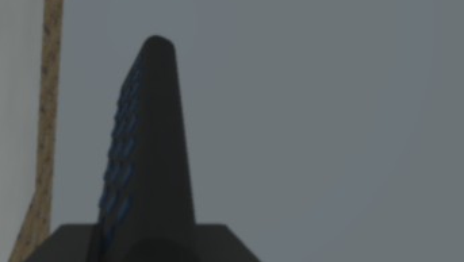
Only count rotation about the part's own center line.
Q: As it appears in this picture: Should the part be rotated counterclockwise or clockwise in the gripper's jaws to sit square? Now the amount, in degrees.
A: counterclockwise, 26 degrees
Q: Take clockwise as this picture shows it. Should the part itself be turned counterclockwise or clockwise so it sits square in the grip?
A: counterclockwise
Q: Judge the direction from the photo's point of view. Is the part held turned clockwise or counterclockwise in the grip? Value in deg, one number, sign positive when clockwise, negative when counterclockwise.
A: 26
